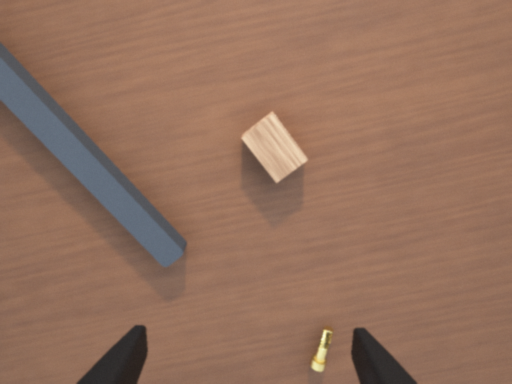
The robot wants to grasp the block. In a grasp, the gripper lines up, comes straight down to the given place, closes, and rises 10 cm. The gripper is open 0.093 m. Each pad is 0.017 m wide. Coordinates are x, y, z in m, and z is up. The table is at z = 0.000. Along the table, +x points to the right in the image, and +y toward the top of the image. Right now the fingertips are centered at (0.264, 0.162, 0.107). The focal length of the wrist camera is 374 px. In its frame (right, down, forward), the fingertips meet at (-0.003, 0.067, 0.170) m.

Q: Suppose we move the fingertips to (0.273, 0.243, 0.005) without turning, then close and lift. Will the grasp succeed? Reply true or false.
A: true

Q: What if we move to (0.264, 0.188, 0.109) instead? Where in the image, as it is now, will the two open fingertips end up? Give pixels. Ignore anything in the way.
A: (141, 291) and (357, 293)

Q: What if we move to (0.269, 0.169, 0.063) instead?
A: (177, 277) and (342, 279)

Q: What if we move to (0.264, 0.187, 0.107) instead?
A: (142, 291) and (356, 294)

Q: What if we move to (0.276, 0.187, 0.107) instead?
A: (169, 291) and (383, 294)

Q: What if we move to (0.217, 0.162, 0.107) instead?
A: (42, 339) and (248, 341)

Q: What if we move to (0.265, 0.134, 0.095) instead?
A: (160, 369) and (343, 371)
